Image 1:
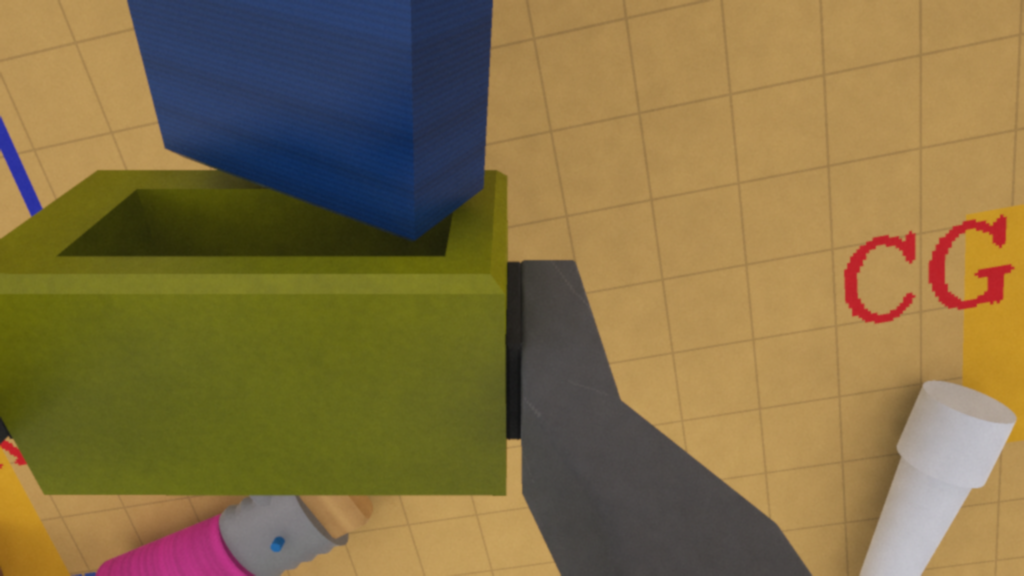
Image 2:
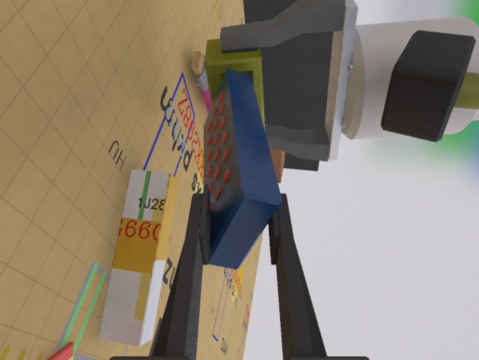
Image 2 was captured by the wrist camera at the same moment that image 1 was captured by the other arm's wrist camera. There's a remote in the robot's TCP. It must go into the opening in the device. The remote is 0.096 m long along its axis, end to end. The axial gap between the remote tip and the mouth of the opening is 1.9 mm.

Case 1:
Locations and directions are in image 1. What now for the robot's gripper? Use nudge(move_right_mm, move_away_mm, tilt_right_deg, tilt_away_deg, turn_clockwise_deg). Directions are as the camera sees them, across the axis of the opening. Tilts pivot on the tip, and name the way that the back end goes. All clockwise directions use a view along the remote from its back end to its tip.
nudge(-5.8, -5.5, -3, 5, -28)
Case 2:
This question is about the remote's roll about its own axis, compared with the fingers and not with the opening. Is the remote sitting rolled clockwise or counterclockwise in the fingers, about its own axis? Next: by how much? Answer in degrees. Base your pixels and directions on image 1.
clockwise, 22°
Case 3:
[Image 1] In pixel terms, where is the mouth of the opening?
(275, 219)
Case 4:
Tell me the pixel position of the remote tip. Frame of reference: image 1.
(322, 178)
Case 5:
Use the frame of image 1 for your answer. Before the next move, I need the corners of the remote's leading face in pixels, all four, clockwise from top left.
(183, 157), (253, 128), (467, 199), (412, 241)
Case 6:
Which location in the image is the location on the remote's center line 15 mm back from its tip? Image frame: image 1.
(308, 47)
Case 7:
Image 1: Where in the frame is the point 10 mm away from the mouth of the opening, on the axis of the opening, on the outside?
(257, 130)
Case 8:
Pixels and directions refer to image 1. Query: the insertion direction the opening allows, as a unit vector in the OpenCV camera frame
[0.00, 0.85, 0.53]
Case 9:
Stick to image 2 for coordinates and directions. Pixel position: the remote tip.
(226, 101)
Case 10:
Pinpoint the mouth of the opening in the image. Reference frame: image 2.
(240, 104)
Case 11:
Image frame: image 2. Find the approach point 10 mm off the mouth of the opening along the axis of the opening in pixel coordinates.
(240, 114)
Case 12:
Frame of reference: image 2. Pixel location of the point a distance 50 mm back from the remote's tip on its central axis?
(231, 155)
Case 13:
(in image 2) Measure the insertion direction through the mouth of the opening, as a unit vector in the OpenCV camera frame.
[-0.01, -0.69, 0.72]
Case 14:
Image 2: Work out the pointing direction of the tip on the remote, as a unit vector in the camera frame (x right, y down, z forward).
[-0.08, -0.63, 0.77]
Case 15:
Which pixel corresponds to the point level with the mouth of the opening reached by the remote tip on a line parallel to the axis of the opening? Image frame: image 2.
(226, 99)
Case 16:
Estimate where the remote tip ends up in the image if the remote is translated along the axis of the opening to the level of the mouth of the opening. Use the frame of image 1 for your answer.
(325, 193)
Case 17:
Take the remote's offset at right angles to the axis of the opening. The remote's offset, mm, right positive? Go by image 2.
-7 mm
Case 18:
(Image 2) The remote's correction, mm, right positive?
7 mm
